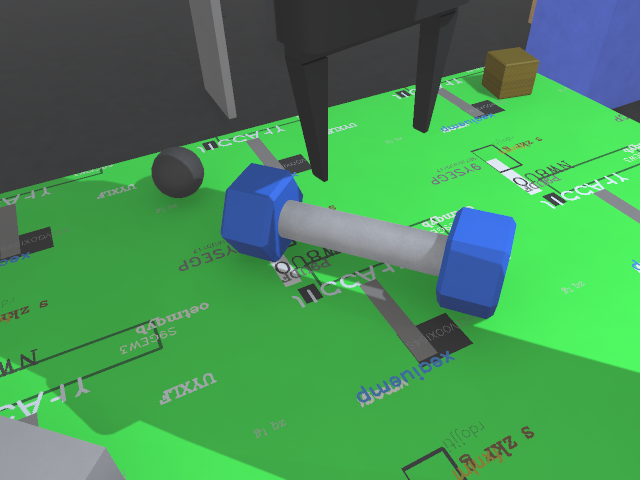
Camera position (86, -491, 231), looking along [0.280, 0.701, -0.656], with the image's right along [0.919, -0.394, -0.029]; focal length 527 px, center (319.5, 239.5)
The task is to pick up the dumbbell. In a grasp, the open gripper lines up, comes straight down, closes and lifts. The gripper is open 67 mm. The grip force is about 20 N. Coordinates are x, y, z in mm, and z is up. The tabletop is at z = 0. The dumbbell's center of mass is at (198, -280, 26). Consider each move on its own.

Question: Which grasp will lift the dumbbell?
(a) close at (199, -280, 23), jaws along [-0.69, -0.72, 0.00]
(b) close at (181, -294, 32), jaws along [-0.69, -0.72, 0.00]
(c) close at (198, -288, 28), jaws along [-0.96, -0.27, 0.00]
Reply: (a)

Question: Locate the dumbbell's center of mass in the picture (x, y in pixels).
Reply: (362, 236)
